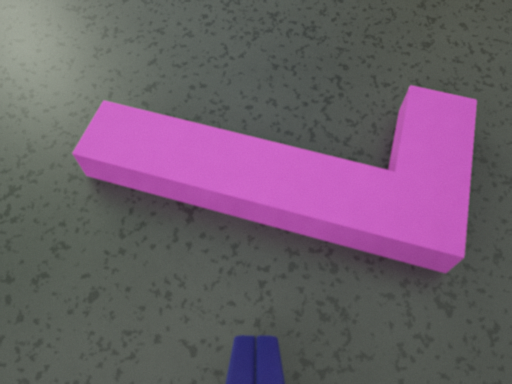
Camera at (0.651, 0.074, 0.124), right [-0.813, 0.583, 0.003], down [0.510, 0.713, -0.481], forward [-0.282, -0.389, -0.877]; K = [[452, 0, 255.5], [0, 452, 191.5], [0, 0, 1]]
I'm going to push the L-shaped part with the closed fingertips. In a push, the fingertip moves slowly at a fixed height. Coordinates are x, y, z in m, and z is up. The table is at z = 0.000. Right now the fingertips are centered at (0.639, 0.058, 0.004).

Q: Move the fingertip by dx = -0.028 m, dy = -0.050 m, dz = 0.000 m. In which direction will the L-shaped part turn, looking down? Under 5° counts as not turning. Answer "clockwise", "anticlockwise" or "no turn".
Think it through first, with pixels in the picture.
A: The push goes from (255, 349) to (236, 161).
In the picture, it goes mostly up.
The center of mass is at (305, 173). Projected to the push's height, it's at (304, 177).
The push's line passes left of the center of mass.
Pushing up, left of the center of mass, turns it clockwise.
Answer: clockwise
